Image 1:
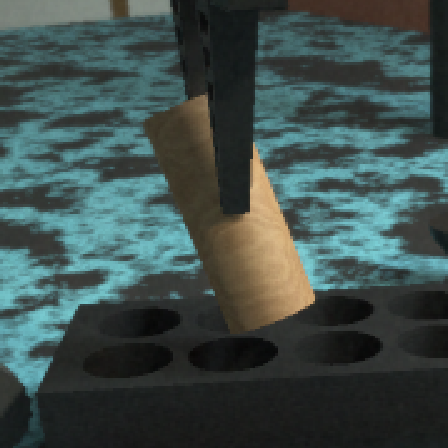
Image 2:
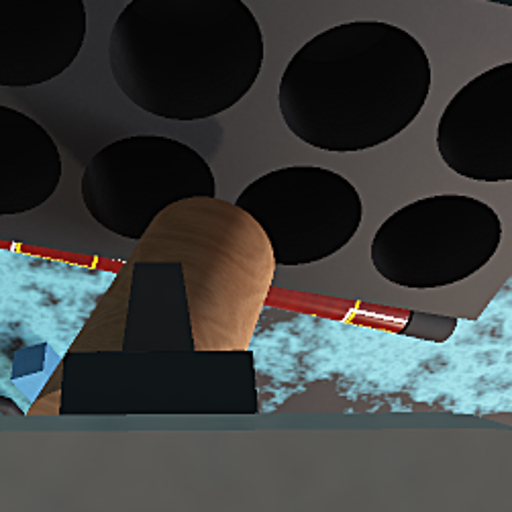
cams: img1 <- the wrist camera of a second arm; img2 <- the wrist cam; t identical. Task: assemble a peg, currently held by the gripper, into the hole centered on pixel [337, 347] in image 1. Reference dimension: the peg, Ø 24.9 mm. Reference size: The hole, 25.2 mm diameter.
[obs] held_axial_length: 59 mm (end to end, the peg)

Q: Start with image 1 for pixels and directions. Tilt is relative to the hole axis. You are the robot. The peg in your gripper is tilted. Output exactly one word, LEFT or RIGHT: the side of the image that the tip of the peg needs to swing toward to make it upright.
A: LEFT
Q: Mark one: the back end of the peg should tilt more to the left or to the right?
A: right
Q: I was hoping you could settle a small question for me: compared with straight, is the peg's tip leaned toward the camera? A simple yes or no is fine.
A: Yes
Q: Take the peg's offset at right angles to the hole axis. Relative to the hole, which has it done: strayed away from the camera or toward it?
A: toward
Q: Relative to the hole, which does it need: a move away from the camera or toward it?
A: away
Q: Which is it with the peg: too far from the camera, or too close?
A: Too close to the camera, 3.4 mm.
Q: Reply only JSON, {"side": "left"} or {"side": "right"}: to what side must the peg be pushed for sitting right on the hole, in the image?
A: {"side": "right"}
